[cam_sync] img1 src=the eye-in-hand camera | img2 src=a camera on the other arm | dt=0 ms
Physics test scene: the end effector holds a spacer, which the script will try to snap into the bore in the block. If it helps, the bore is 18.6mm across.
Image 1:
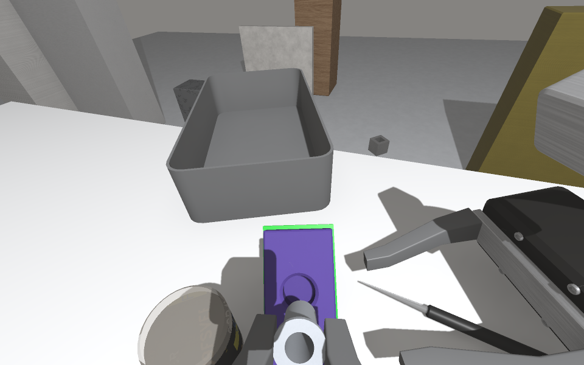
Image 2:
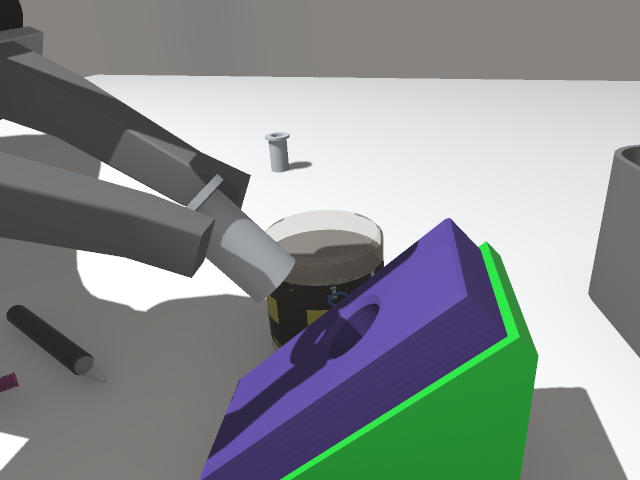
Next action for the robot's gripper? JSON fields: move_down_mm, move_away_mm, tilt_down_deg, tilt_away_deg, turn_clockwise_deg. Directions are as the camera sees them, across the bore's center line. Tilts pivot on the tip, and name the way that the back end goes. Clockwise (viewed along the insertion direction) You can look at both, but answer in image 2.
{"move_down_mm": -4.0, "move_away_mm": -1.1, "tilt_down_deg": 0, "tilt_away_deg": 0, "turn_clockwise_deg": 0}
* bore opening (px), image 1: [299, 293]
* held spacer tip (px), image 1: [300, 316]
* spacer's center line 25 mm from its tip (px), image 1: [299, 342]
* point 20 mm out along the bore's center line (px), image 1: [298, 305]
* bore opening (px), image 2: [349, 326]
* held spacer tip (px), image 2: [275, 280]
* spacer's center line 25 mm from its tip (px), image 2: [201, 213]
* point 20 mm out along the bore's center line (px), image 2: [295, 277]
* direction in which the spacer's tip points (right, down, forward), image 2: [0.71, 0.67, 0.22]
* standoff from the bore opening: 23 mm
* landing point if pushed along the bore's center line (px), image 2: [338, 336]
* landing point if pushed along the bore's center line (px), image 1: [301, 300]
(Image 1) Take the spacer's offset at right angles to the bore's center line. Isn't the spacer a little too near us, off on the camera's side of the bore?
No
